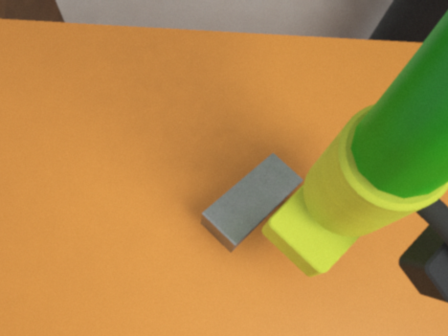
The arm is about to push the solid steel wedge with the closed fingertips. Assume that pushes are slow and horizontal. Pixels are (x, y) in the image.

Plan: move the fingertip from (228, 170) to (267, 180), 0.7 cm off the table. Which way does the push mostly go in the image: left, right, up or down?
right

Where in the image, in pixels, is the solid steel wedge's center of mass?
(243, 208)

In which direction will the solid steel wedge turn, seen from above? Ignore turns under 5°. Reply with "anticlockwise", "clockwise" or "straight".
clockwise
